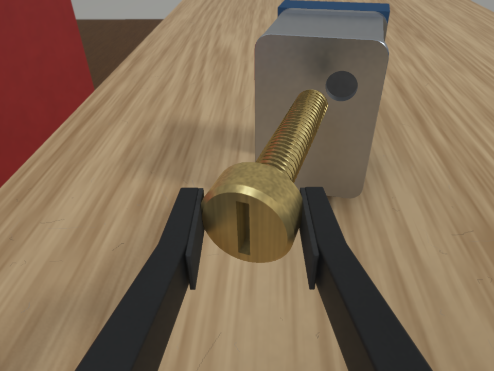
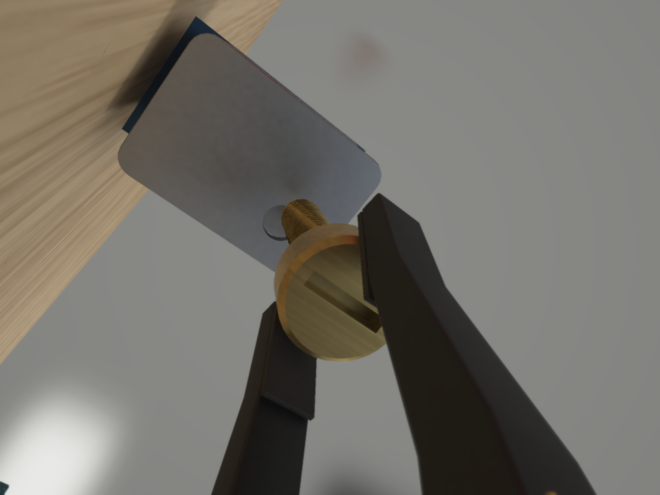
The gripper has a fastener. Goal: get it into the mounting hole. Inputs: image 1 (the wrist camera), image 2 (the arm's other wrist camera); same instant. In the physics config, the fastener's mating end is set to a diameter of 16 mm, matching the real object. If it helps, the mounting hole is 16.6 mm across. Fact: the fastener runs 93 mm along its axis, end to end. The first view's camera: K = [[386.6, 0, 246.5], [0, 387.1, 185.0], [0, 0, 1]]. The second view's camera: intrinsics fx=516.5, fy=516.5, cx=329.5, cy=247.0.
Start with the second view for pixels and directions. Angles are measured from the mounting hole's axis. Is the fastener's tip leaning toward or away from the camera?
It's leaning away from the camera.
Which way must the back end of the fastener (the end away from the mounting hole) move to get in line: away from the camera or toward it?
Away from the camera
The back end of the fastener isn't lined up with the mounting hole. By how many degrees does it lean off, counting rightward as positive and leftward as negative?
+3.3°
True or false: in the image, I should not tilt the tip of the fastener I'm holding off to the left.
True
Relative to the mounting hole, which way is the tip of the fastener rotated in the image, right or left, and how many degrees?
Left, 3.3 degrees
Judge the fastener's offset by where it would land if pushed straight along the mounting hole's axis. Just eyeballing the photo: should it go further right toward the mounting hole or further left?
It should go further left.
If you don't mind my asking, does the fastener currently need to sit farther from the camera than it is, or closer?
farther
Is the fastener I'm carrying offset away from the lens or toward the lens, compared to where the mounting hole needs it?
It's offset toward the lens.
